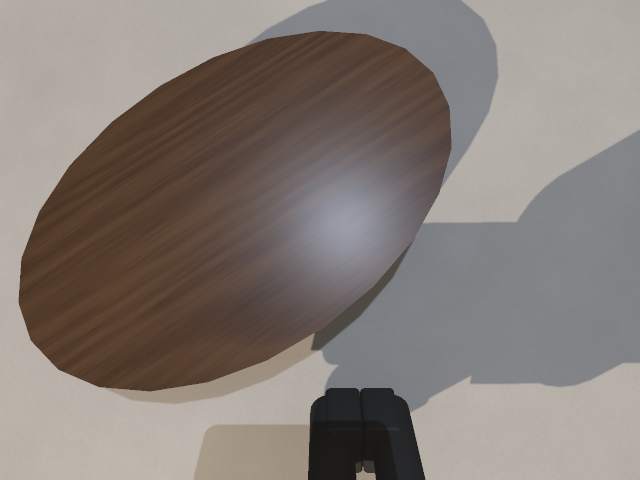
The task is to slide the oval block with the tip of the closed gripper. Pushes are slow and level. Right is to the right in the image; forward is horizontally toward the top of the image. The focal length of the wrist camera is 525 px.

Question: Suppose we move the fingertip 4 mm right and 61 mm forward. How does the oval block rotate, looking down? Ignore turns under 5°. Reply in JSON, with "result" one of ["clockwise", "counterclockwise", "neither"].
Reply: {"result": "counterclockwise"}

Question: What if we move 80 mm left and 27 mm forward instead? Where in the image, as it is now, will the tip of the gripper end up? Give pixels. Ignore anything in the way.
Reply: (102, 319)
